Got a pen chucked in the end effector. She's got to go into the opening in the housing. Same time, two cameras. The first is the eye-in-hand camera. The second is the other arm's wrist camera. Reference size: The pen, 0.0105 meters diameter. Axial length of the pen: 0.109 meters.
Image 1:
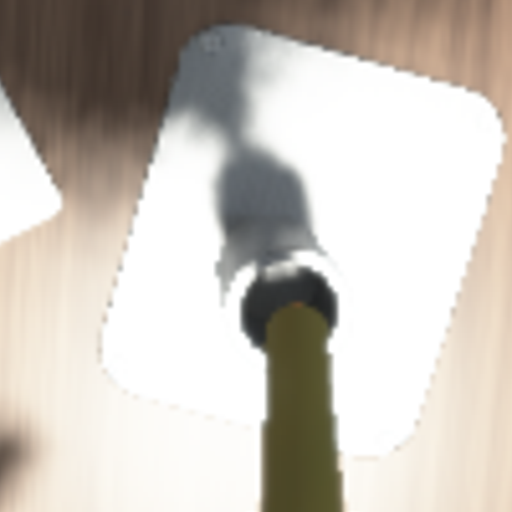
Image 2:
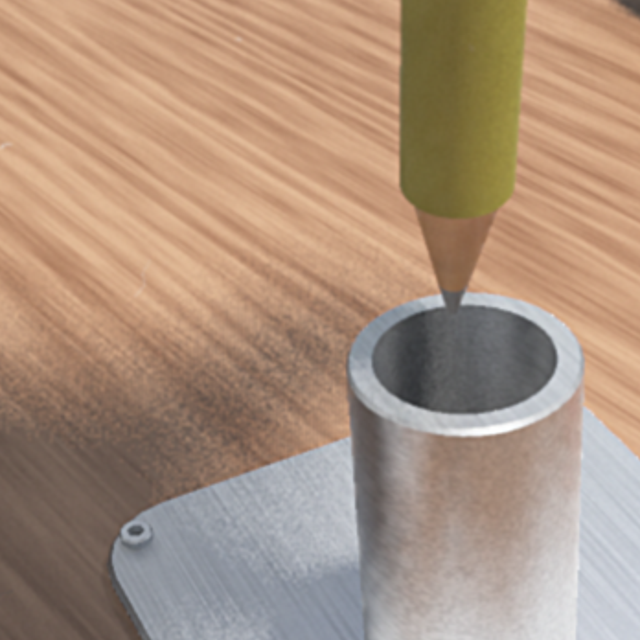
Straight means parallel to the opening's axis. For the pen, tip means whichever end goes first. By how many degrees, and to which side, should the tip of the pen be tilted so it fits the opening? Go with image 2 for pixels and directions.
3° to the right
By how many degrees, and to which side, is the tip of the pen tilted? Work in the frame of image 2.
3° to the left
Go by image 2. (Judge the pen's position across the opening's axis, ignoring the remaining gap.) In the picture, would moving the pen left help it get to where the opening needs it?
No
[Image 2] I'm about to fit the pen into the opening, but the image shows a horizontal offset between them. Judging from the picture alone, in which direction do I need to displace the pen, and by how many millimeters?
Right, 1 mm.
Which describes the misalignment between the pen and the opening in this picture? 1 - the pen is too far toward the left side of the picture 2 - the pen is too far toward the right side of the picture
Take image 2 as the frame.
1
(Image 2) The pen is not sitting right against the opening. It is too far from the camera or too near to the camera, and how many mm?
Too far from the camera, by 2 mm.
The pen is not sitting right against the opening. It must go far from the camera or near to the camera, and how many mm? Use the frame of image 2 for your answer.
Near to the camera, by 2 mm.
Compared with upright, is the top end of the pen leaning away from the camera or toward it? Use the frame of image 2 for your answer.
toward
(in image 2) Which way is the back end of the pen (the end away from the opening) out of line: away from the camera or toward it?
Toward it
